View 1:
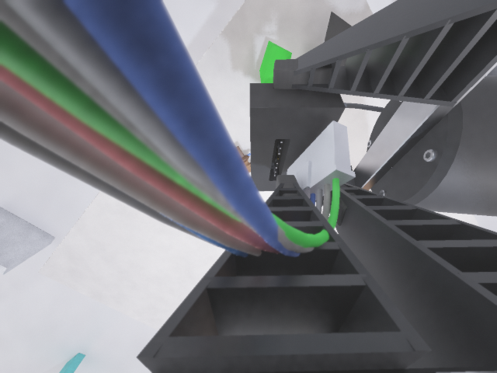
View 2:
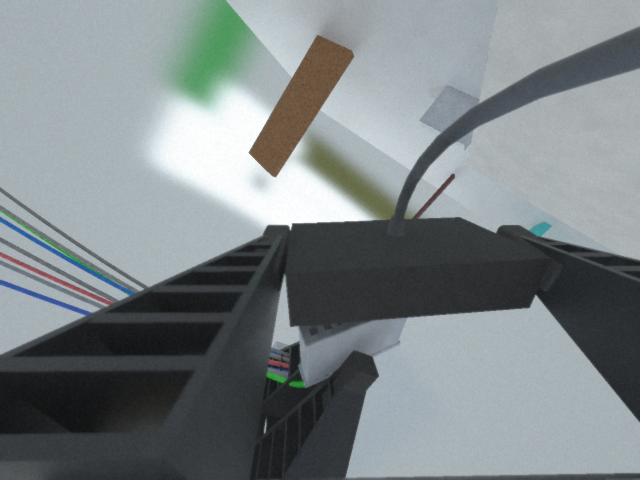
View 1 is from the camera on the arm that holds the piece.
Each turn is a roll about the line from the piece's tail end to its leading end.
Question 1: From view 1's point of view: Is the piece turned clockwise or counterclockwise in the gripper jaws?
Clockwise
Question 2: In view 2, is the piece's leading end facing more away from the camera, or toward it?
Toward
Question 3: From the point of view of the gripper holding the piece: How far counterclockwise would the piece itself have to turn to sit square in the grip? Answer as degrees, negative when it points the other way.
18
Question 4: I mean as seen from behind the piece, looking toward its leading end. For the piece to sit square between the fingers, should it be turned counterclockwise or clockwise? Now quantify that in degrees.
18 degrees counterclockwise
